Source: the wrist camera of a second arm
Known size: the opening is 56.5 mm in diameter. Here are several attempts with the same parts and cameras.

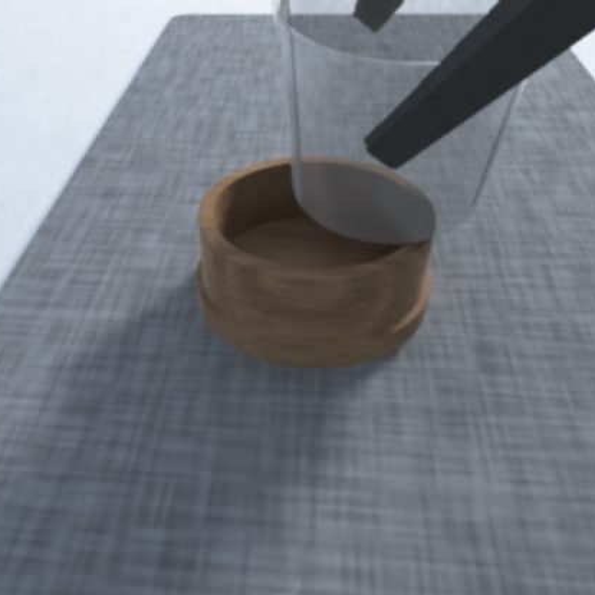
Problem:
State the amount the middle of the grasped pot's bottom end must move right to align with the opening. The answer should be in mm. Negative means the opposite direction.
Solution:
-18.2

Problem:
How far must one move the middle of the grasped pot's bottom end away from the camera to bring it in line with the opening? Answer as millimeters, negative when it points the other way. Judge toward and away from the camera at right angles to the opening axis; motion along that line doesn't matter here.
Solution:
-8.2

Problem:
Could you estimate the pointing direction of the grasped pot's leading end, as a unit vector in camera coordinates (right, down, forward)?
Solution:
[0.06, 0.63, 0.77]

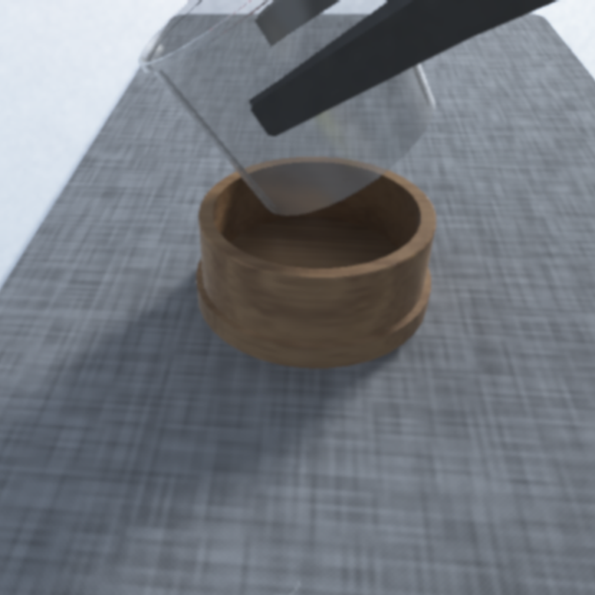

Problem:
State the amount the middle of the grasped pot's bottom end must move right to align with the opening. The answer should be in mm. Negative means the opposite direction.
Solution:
-6.3

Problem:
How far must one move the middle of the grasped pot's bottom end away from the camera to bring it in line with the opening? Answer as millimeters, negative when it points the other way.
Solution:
-7.8

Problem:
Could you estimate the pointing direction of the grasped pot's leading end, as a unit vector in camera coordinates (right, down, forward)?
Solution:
[0.56, 0.64, 0.52]

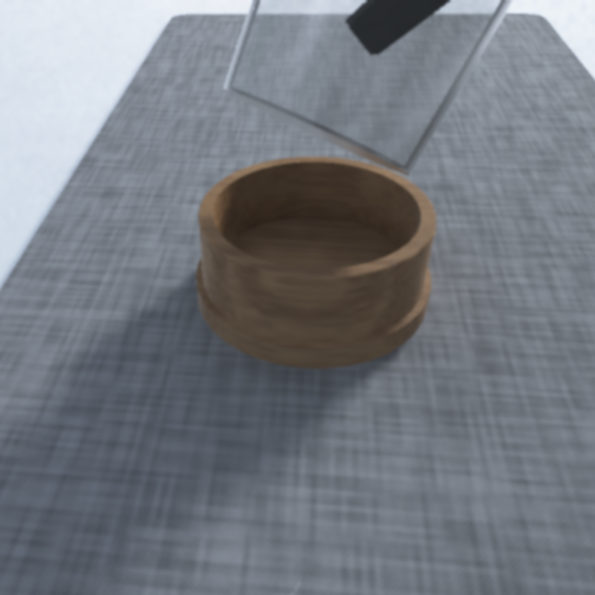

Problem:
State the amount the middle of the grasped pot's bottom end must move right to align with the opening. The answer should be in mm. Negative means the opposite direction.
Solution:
0.8

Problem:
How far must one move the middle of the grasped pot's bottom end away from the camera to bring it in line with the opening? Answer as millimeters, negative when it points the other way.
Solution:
1.8

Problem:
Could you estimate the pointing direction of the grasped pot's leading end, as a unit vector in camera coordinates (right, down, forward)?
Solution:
[-0.40, 0.87, 0.29]

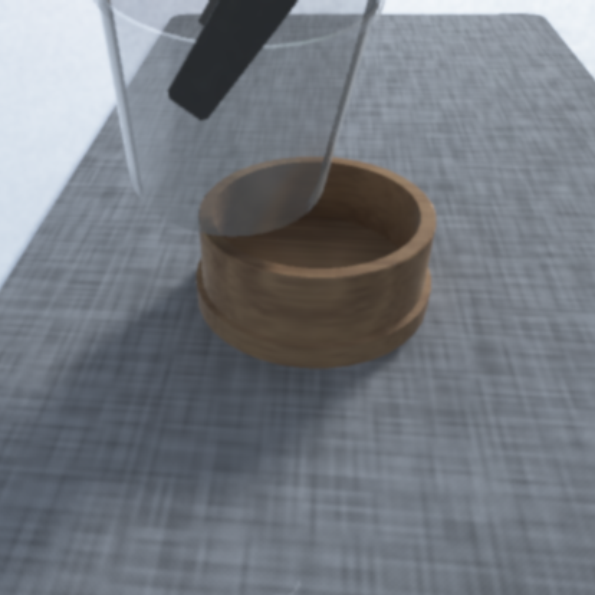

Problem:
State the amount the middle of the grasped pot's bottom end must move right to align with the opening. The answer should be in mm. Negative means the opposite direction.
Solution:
23.3

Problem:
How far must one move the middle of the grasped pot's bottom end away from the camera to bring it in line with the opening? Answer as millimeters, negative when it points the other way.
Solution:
1.7

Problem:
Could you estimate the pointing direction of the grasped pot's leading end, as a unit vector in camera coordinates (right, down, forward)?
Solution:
[-0.05, 0.60, 0.80]

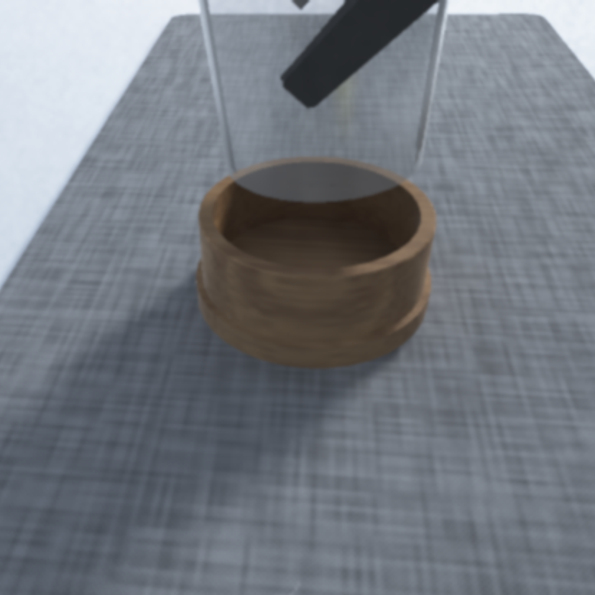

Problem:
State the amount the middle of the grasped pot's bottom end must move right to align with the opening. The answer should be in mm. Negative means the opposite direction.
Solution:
-1.1

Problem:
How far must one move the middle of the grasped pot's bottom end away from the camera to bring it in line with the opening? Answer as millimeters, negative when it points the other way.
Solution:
-3.5

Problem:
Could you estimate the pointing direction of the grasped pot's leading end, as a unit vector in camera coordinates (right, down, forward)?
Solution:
[0.09, 0.78, 0.62]

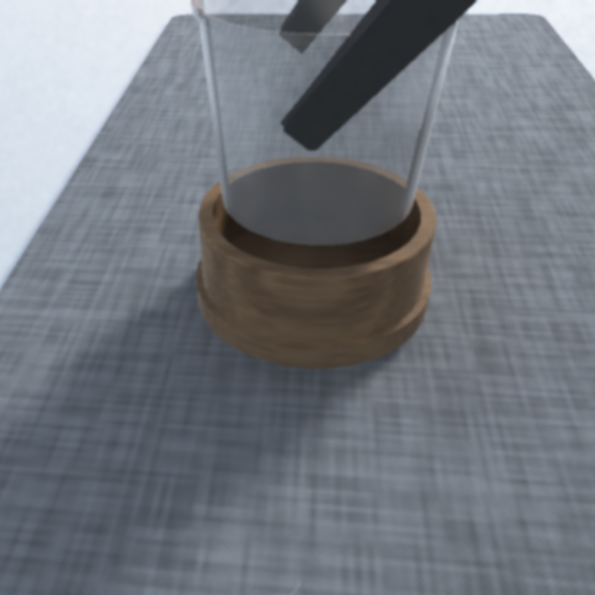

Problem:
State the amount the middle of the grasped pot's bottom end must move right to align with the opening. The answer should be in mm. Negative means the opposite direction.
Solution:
0.0

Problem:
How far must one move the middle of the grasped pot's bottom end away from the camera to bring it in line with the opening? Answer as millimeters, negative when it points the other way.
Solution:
0.0

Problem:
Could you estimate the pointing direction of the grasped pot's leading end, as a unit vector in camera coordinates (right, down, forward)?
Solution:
[0.03, 0.74, 0.67]

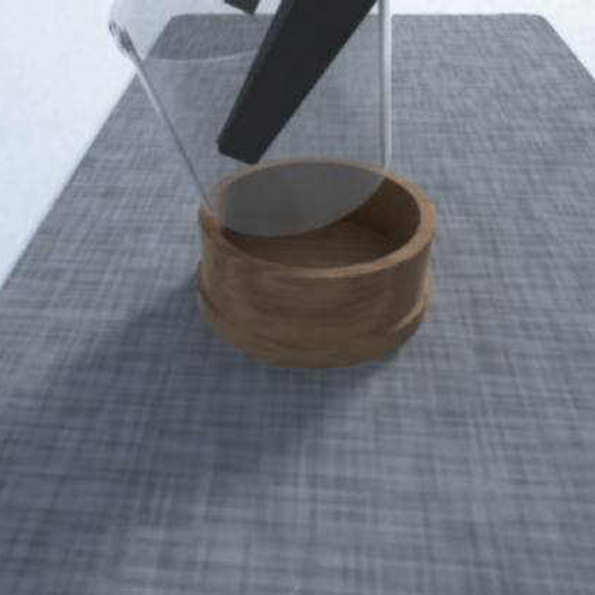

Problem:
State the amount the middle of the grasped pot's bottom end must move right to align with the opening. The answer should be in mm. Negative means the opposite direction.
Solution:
6.9

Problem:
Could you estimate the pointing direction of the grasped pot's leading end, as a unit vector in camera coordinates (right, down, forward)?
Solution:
[0.25, 0.58, 0.77]

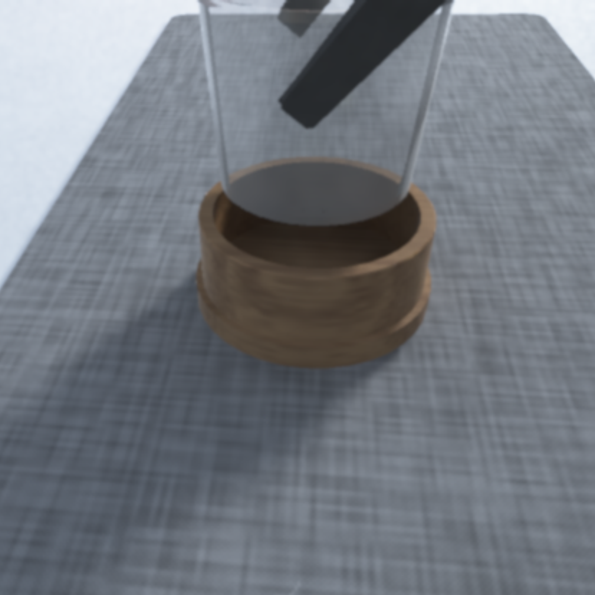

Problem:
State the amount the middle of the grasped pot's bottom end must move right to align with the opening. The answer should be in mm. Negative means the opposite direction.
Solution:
0.8

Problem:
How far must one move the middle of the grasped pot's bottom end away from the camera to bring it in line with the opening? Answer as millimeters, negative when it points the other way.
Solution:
-4.1

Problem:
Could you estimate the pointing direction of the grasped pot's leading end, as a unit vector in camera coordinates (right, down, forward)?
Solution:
[0.03, 0.74, 0.67]
